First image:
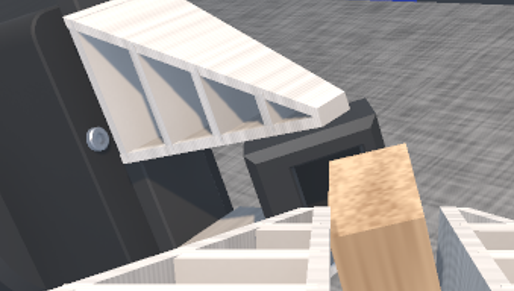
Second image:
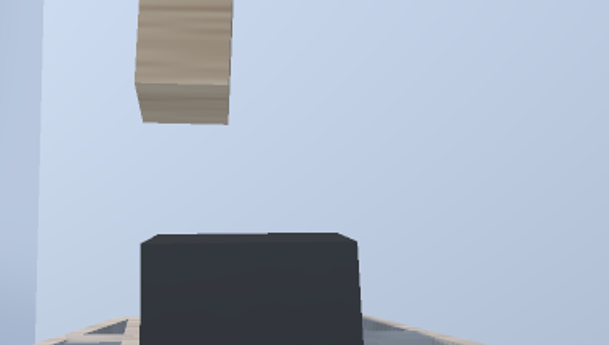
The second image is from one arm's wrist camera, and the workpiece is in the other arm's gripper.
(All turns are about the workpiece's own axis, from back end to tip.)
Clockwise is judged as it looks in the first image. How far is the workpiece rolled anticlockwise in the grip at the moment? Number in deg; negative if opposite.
14.4
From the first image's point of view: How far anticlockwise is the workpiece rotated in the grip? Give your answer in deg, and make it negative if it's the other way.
14.4
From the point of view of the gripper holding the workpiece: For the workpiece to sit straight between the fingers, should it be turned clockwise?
yes
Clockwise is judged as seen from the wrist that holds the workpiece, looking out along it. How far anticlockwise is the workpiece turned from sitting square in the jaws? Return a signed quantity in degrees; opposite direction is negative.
14.4
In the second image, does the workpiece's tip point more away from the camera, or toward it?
toward
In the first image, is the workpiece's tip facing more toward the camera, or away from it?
away
